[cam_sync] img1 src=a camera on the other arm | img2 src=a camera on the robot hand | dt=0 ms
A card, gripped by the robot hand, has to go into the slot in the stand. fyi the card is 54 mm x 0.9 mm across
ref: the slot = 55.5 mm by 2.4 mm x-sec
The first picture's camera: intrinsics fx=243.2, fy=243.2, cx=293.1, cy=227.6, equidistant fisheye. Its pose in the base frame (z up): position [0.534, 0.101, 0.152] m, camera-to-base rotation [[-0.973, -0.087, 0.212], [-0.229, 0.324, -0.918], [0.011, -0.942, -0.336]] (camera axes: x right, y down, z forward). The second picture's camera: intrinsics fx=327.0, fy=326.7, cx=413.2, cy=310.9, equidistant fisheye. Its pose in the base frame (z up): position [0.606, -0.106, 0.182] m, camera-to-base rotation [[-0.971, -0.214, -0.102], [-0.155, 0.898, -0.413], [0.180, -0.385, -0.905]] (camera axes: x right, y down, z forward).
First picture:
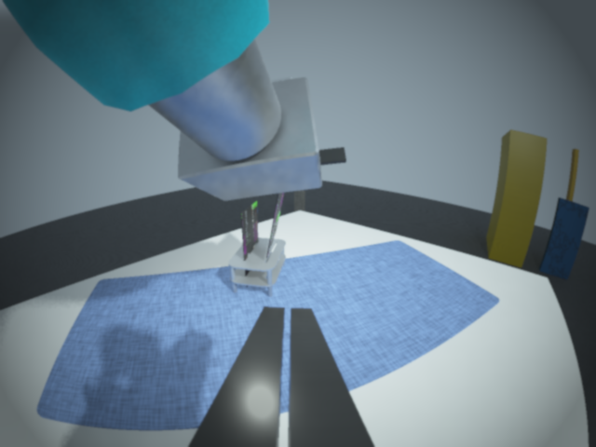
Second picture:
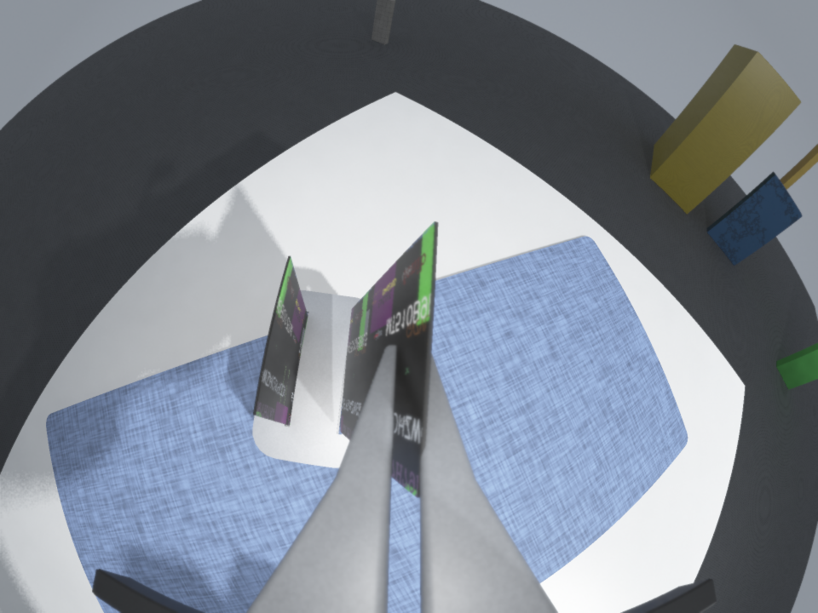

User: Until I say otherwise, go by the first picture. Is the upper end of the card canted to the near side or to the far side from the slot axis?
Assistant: Near side
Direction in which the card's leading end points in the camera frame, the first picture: [-0.20, 0.85, 0.49]
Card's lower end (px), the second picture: (346, 369)
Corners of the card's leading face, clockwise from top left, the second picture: (351, 311), (353, 312), (342, 428), (340, 428)

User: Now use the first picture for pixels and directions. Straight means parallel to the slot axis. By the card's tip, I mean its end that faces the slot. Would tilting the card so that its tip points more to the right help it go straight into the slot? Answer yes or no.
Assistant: yes

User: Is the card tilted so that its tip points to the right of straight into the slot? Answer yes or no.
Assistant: no
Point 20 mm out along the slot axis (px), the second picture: (345, 363)
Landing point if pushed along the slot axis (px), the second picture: (346, 373)
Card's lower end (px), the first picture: (271, 244)
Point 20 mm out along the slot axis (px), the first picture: (271, 235)
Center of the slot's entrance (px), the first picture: (271, 251)

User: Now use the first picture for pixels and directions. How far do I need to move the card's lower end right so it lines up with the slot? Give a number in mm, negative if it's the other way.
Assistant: 0

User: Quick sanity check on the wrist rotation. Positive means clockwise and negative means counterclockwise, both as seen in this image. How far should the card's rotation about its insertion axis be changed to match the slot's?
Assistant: 2.7°

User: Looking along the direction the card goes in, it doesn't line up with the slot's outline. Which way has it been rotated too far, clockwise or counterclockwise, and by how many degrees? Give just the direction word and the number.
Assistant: counterclockwise 2.7
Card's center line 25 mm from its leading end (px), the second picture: (358, 367)
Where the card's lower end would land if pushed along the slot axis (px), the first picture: (271, 251)
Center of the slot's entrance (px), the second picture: (346, 374)

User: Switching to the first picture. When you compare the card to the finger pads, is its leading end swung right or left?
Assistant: Left
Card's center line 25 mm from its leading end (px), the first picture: (275, 225)
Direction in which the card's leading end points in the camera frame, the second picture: [-0.37, 0.20, 0.91]

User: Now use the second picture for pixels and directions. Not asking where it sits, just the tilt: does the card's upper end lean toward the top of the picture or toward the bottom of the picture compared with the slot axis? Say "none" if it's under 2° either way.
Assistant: Down

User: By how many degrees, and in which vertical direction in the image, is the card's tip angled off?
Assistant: 9.6° up
